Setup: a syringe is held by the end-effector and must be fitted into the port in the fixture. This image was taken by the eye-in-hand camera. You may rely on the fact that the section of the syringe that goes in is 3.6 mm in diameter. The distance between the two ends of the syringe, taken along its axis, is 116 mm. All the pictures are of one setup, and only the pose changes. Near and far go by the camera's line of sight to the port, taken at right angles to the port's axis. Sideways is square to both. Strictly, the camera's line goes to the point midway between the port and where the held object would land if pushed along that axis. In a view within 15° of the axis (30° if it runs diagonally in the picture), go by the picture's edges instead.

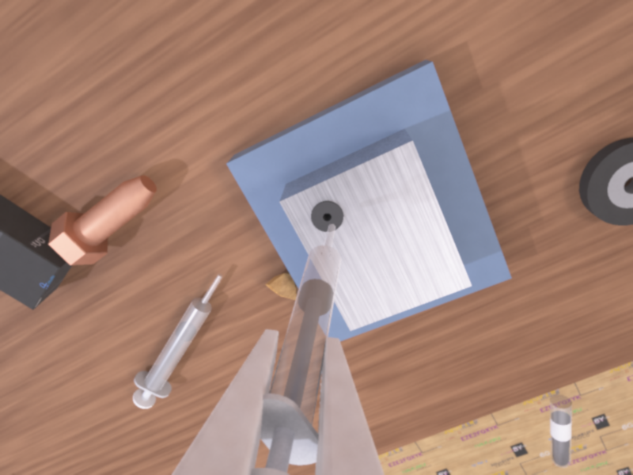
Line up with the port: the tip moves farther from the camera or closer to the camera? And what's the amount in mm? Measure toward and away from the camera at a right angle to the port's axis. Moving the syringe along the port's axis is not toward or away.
0.6 mm farther
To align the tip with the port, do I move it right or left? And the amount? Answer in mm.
2.4 mm left
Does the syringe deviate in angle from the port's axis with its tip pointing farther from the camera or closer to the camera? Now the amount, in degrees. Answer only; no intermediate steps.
7 deg closer

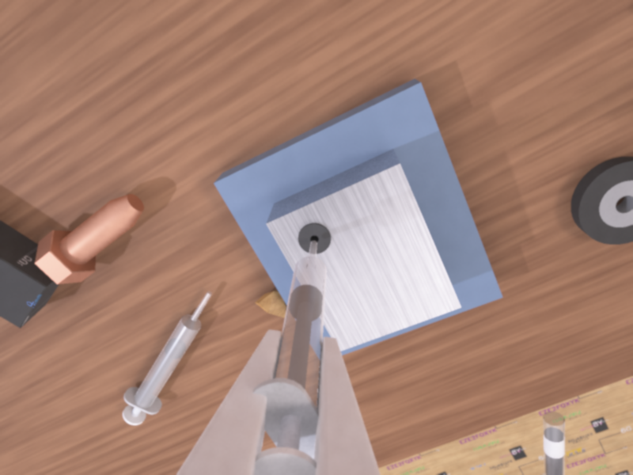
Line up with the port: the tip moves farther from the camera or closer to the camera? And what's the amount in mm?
0.0 mm
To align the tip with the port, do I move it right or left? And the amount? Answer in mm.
0.0 mm
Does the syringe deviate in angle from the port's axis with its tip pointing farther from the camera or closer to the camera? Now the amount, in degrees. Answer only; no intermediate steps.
0 deg

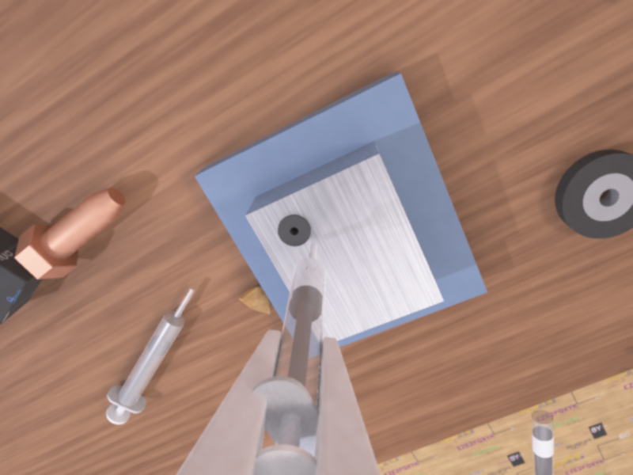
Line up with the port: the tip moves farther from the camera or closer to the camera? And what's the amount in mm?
3.5 mm closer
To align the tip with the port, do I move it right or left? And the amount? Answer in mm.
9.6 mm left
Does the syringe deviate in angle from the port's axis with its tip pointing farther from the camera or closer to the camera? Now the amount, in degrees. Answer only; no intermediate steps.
0 deg

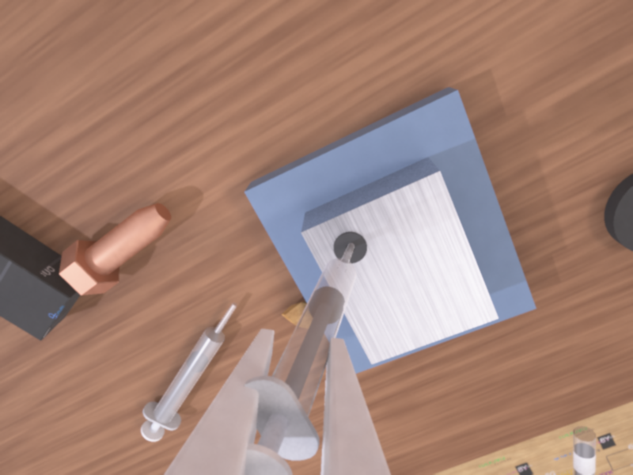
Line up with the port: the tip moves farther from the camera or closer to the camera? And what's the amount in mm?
1.8 mm farther
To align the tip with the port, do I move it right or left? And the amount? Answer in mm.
0.5 mm left
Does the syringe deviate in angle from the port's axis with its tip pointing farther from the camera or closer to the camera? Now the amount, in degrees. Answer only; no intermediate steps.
1 deg closer

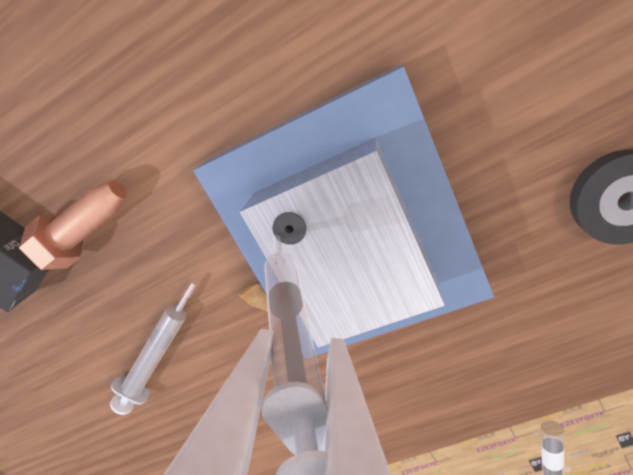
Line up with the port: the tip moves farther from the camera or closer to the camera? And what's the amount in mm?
5.7 mm closer
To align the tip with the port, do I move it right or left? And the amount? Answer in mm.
3.5 mm right
